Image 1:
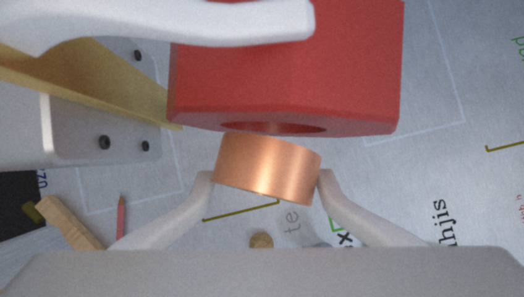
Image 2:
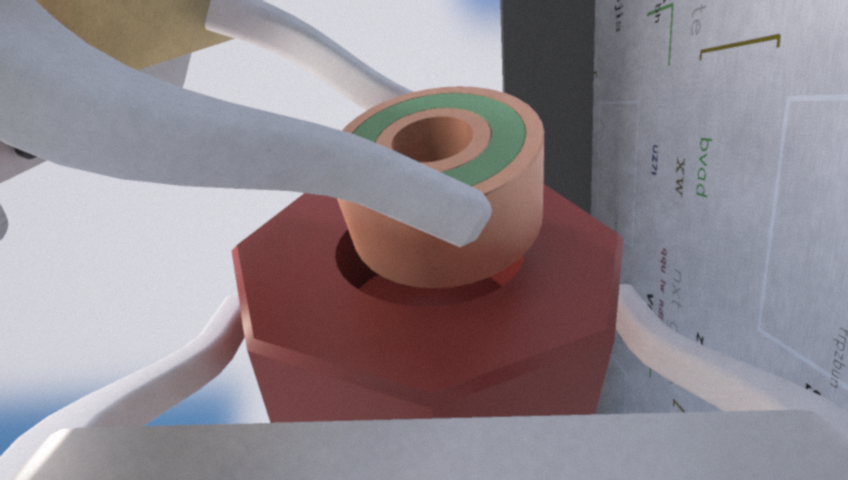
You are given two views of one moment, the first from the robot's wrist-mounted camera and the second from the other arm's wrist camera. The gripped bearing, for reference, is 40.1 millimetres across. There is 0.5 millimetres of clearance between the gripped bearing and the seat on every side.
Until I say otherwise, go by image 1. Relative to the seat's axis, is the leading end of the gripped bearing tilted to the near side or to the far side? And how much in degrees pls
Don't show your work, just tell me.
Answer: 8° to the far side
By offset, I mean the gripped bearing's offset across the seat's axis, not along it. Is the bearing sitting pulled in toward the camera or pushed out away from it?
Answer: Pushed out away from the camera, 3.6 mm.
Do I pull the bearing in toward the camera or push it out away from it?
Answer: Pull it in toward the camera, 3.6 mm.
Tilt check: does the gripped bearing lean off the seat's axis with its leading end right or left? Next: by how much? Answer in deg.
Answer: 11° right
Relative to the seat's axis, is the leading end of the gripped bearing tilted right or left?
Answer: Right
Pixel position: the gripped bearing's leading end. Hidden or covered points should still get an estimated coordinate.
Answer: [271, 147]
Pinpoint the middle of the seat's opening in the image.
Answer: [272, 128]
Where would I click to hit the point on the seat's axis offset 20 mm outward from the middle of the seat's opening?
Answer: [270, 179]
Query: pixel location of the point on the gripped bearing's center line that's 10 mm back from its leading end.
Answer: [265, 172]
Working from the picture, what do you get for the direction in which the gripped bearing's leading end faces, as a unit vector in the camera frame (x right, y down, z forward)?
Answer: [0.24, -0.96, 0.15]
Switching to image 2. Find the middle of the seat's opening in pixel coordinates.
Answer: [428, 245]
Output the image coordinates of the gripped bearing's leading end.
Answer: [445, 215]
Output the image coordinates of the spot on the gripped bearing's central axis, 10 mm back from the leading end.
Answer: [438, 177]
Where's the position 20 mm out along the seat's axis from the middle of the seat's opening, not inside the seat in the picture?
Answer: [426, 160]
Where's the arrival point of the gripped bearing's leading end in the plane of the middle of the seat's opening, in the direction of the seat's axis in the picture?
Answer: [445, 244]
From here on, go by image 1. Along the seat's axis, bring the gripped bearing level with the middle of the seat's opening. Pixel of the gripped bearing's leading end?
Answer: [272, 129]
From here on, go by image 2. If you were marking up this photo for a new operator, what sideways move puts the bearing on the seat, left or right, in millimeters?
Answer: Left, 3.6 mm
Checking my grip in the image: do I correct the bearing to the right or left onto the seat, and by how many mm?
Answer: Left, 3.6 mm
